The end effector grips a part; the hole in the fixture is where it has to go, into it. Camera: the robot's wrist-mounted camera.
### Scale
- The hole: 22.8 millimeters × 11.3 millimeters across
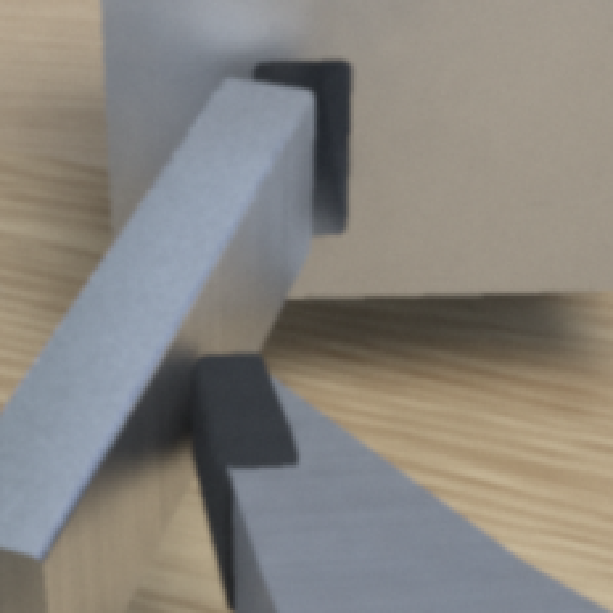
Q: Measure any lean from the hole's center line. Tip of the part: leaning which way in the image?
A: Right
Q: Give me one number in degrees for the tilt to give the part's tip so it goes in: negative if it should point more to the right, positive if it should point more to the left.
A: +21°
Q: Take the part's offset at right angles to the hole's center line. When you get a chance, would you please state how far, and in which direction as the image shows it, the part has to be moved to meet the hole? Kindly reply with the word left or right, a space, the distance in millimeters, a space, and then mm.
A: right 4 mm
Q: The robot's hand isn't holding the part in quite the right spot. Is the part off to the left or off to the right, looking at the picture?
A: It's off to the left.
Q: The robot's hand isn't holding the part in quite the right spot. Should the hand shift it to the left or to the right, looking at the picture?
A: It should shift it to the right.
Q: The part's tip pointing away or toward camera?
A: toward
